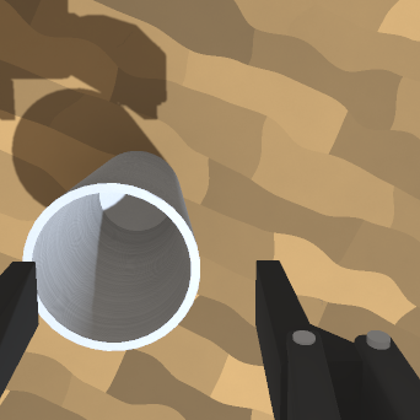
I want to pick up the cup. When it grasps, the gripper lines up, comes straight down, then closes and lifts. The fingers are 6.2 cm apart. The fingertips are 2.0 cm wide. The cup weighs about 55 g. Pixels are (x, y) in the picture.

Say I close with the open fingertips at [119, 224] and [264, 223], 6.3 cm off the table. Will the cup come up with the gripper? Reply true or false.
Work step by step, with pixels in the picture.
Way in: clear.
The fingers overlap it by 3.0 cm from their tips.
Width at the pads: 1.1 cm
Once gripped, the pads press on it about 10° from head-on.
Weight: about 55 g
Center of mass: [127, 222], 2.9 cm horizontally from the middle of where it's gripped
The pads can hold that.
Answer: true
